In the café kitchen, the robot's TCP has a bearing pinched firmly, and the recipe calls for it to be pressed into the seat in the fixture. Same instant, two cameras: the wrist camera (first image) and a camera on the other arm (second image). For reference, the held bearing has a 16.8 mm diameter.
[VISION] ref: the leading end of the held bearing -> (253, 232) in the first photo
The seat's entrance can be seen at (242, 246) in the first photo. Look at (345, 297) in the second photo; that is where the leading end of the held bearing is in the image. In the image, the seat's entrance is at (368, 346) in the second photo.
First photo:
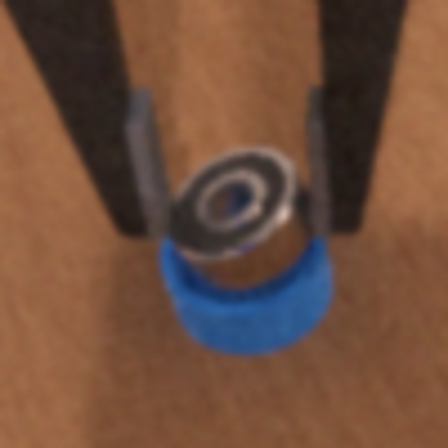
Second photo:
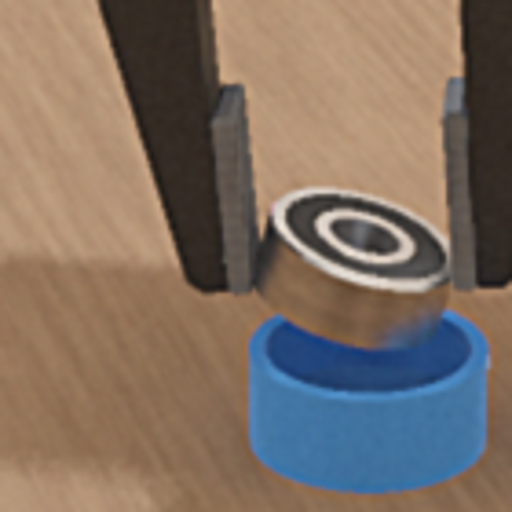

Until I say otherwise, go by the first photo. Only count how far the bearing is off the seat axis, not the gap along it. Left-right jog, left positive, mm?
1.7 mm
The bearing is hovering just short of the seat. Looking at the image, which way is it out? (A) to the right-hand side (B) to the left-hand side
A
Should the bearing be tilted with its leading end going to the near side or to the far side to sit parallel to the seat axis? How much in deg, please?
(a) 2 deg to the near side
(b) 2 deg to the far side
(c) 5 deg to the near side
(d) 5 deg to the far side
d
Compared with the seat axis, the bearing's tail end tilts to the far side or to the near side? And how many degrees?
far side, 5 deg
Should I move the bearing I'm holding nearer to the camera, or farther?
I should move it farther.
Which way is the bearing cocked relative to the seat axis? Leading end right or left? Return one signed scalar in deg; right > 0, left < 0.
15
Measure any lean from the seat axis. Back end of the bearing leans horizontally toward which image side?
Left
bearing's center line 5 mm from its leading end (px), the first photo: (234, 206)
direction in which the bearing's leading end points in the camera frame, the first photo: [0.33, 0.51, 0.79]
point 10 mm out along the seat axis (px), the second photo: (369, 240)
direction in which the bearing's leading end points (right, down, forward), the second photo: [-0.27, 0.87, 0.42]
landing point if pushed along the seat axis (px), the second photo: (345, 339)
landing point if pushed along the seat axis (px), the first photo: (258, 253)
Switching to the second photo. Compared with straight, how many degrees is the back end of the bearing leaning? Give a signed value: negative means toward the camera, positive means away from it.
-3°
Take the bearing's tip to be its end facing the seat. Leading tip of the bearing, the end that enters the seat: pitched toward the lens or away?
Away
